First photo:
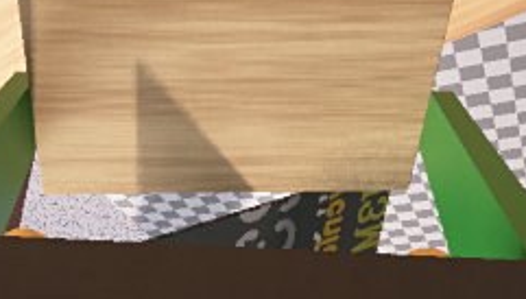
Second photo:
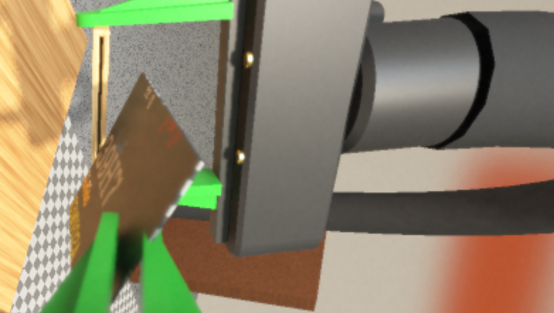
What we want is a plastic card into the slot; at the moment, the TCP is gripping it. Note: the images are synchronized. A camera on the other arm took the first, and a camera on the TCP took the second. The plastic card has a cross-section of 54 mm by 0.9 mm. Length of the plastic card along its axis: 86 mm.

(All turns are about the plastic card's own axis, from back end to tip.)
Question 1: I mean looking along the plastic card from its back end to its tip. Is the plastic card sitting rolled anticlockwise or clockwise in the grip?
clockwise
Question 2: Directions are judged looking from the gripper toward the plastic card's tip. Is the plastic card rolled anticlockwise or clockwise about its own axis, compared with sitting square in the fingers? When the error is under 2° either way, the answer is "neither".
clockwise
